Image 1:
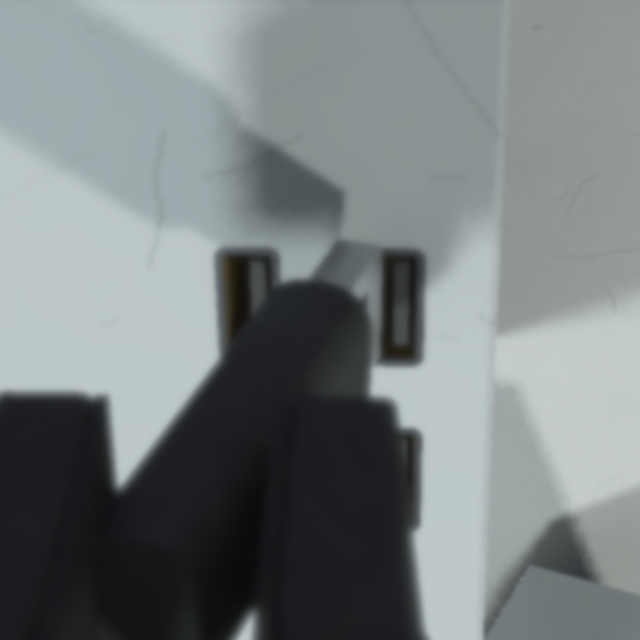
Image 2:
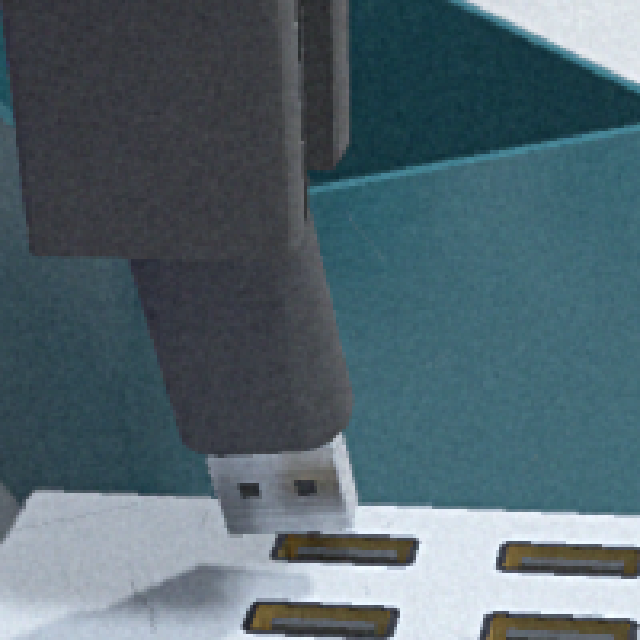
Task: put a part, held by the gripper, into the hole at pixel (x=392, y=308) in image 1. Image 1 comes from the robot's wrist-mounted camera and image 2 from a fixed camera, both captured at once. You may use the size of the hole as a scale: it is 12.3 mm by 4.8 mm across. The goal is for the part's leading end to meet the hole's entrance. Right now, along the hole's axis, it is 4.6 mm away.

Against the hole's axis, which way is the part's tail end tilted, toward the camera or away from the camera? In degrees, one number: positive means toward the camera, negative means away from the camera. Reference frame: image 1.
6.3

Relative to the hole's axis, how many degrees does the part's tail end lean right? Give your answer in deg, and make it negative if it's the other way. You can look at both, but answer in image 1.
-15.8

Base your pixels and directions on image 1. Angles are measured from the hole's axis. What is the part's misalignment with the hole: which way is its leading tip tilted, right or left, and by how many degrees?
Right, 15.8 degrees

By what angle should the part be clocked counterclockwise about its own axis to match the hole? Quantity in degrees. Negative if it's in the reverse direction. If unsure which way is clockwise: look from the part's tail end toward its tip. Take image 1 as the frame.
0.0

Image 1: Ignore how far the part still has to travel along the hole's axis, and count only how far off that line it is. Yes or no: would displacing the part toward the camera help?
No

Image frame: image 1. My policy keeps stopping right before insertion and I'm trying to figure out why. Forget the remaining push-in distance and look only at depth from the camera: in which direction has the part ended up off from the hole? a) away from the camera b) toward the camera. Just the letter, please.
b
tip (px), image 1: [358, 298]
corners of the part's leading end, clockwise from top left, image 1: [336, 237], [383, 244], [380, 357], [335, 350]
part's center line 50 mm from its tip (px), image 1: [157, 596]
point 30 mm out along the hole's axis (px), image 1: [388, 507]
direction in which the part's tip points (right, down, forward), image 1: [0.33, -0.43, 0.84]
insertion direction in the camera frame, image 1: [0.06, -0.55, 0.83]
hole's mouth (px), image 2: [345, 549]
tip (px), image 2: [293, 518]
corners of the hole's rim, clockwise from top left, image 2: [286, 534], [412, 540], [405, 563], [277, 557]
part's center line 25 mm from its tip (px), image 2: [237, 307]
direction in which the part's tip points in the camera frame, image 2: [0.20, 0.72, 0.66]
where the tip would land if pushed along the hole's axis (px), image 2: [295, 562]
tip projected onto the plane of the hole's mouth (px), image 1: [360, 271]

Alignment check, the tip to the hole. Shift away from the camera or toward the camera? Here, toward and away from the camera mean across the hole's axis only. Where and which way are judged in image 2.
away

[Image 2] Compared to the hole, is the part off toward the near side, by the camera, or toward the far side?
Toward the near side, 2.3 mm.
